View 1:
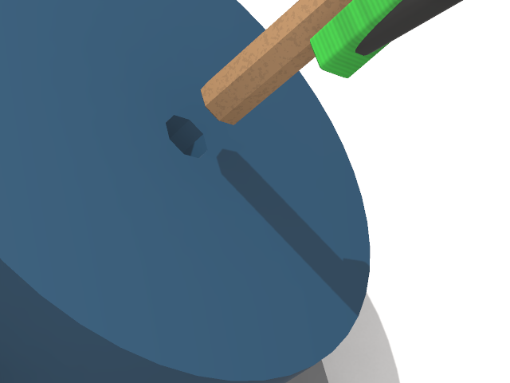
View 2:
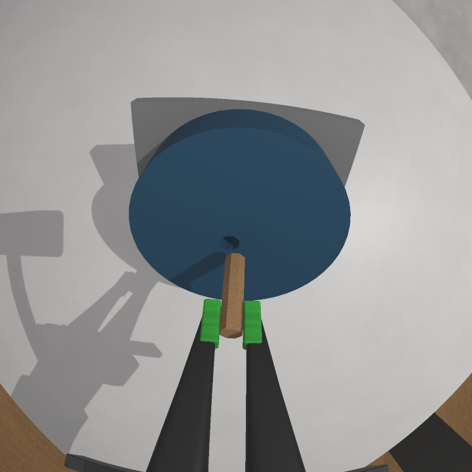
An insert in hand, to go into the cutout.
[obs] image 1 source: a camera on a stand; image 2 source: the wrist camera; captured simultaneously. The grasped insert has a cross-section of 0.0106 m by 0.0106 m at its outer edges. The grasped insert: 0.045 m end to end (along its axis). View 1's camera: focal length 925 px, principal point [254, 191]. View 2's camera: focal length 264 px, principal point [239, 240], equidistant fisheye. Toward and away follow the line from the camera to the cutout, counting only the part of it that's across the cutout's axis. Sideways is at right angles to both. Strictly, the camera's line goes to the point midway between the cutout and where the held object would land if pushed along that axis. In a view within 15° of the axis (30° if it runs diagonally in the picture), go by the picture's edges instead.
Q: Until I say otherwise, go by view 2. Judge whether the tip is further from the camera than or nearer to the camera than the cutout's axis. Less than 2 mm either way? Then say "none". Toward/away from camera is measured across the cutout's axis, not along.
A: Further
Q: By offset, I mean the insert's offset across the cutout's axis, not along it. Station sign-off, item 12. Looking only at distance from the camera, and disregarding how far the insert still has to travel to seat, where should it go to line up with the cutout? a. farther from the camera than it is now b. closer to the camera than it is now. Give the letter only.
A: b
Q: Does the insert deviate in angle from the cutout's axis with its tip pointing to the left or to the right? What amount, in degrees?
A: 1° right
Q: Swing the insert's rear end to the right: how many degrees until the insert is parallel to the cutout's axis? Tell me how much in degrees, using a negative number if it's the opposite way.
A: 1
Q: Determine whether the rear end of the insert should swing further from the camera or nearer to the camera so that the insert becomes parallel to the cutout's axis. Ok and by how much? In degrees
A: 1° nearer
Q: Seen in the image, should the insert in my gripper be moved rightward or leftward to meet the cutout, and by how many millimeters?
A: Leftward, 3.6 mm
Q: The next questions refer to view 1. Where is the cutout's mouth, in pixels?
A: [186, 136]
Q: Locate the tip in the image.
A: [219, 104]
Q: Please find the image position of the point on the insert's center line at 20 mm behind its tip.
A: [281, 50]
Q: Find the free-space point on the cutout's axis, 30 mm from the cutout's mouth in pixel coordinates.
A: [275, 53]
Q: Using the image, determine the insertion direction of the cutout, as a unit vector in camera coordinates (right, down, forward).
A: [-0.64, 0.53, 0.56]
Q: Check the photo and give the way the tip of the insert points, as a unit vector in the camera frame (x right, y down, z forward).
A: [-0.67, 0.51, 0.55]
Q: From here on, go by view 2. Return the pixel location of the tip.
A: [235, 259]
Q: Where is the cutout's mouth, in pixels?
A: [229, 243]
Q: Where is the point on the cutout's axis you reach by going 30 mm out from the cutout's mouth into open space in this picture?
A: [227, 285]
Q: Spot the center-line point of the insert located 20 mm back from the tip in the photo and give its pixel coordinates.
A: [233, 288]
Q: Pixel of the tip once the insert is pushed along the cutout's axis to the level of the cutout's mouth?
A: [235, 247]
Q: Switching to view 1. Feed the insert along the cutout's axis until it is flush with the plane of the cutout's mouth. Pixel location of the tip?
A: [195, 126]
